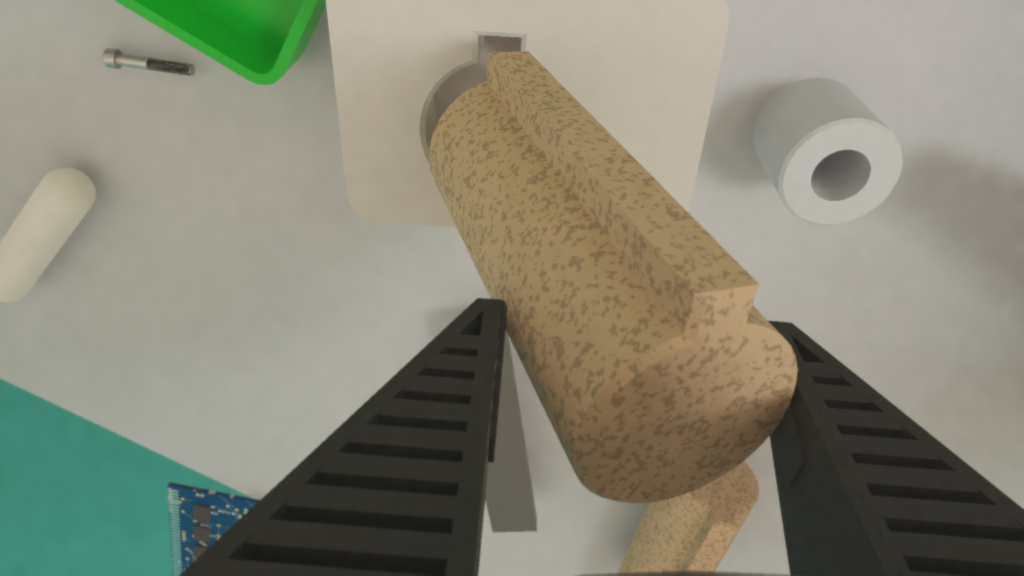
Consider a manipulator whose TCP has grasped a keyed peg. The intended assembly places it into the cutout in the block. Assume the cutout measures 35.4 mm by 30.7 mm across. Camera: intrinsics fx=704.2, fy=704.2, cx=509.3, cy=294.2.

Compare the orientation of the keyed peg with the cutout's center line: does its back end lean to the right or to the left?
Right

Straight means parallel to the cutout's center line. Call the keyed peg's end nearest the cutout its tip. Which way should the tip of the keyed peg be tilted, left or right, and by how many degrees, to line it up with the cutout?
Right, 21 degrees

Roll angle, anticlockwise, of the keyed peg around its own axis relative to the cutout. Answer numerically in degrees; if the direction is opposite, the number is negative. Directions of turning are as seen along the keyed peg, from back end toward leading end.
-1

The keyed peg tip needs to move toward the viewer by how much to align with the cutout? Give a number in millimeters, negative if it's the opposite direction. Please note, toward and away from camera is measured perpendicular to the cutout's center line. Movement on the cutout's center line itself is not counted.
-0.6

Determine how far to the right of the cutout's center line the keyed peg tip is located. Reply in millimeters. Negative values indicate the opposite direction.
1.3

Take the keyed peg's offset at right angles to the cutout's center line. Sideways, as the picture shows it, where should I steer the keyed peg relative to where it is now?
Further left

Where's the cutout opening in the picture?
(496, 135)

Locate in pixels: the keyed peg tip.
(500, 148)

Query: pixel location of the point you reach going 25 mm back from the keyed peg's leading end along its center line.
(543, 210)

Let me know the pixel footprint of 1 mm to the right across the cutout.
4.8

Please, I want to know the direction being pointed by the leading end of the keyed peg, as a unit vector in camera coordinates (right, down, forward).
[-0.31, -0.59, 0.75]

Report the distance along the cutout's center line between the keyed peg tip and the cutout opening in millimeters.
7.5 mm

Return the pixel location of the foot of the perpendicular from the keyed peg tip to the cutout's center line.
(493, 150)

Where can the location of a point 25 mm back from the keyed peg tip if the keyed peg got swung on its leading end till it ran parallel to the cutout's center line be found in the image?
(491, 209)

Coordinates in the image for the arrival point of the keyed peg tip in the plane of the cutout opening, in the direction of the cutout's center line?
(503, 133)

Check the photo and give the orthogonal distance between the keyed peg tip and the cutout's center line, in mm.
1.5 mm
